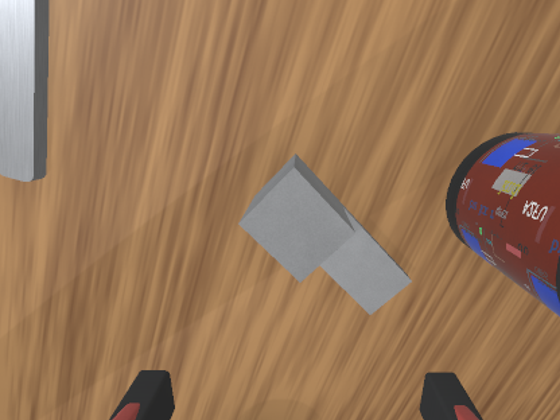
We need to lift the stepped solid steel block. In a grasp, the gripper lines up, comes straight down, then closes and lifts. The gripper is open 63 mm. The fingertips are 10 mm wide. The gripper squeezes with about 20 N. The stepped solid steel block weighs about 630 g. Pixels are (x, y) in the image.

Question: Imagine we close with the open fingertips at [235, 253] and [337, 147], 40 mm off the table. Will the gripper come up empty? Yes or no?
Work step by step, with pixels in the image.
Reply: Way in: clear.
The fingers overlap it by 21 mm from their tips.
Width at the pads: 29 mm
Once gripped, the pads press on it head-on.
Weight: about 630 g
Center of mass: [313, 224], 19 mm horizontally from the middle of where it's gripped
The pads can hold that.
Answer: No
